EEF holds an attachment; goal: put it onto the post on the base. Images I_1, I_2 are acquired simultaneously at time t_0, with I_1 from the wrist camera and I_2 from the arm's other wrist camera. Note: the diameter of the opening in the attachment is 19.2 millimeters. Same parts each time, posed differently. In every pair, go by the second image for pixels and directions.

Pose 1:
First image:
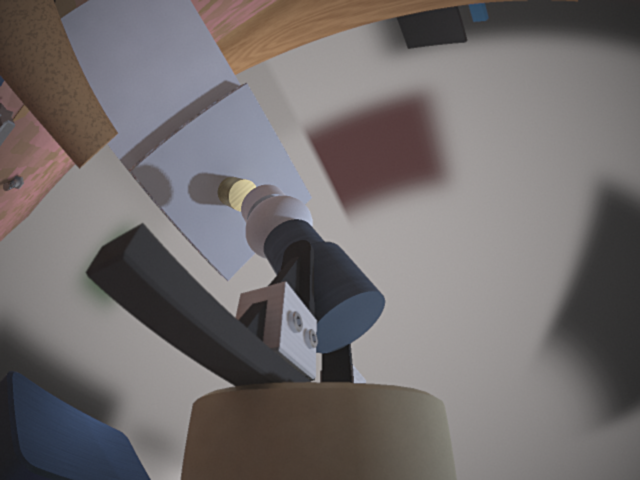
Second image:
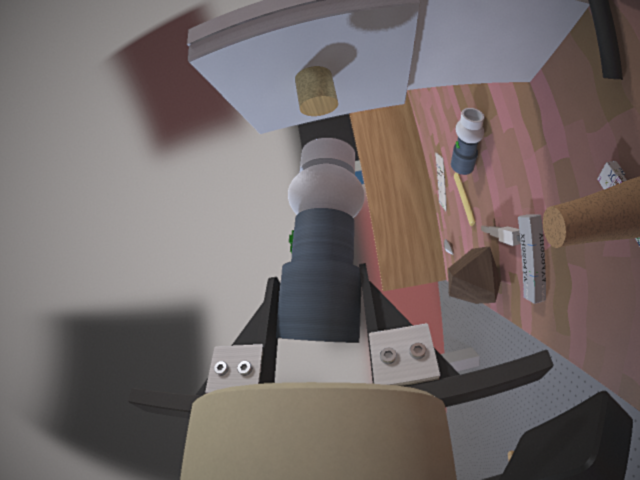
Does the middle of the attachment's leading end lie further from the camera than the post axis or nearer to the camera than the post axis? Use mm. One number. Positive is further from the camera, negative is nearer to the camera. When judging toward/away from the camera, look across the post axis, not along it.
-1.7

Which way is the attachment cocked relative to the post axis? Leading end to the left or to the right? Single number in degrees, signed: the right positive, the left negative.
10.7

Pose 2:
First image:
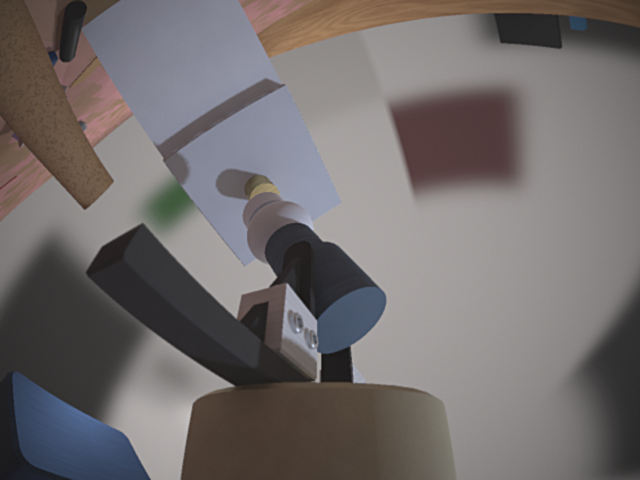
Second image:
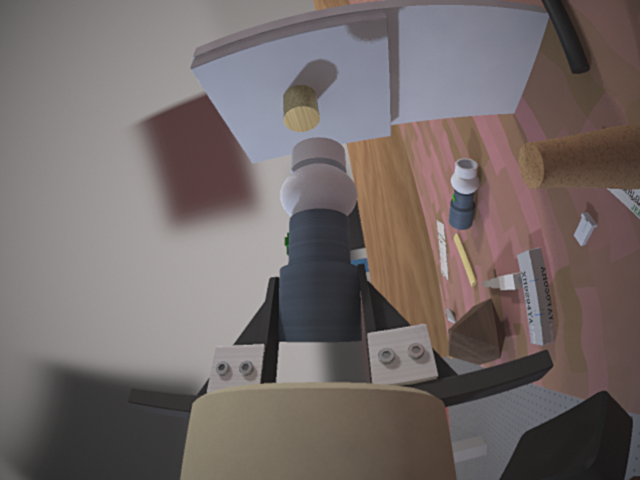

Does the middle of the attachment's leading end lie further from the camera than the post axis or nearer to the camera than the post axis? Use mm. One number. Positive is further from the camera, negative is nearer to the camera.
-6.0

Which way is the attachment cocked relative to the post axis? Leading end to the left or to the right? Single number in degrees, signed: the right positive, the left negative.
5.2

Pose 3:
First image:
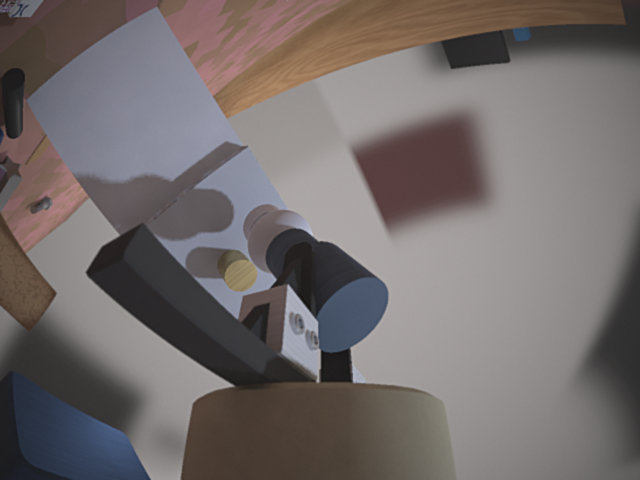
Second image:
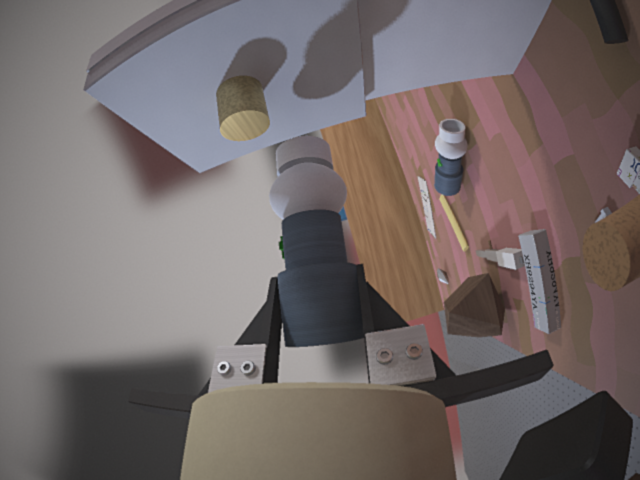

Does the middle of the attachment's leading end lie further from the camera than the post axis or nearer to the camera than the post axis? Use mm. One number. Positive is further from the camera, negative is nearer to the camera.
22.6

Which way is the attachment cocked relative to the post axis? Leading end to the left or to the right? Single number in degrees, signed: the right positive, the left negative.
7.6

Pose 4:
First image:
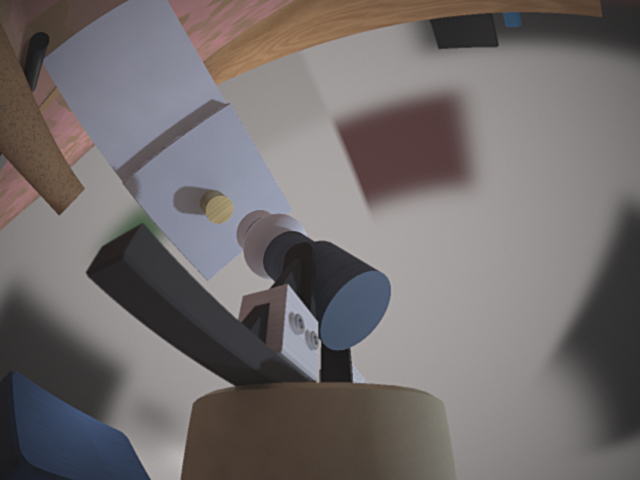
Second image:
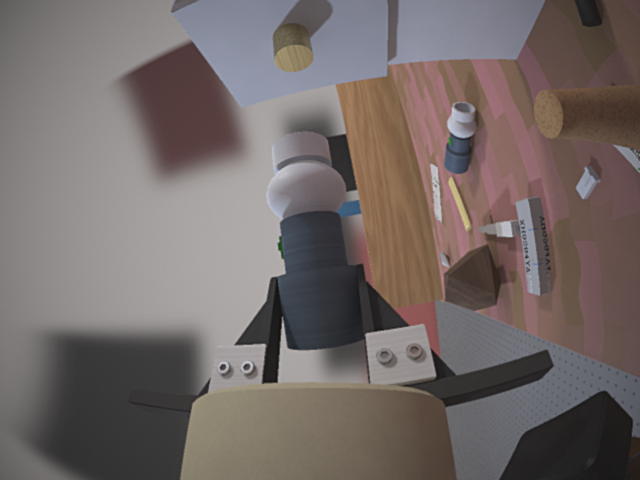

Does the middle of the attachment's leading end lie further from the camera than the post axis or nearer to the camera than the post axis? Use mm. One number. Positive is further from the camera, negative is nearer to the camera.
6.4

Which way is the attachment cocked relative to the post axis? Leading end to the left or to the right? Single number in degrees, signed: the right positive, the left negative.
-0.2
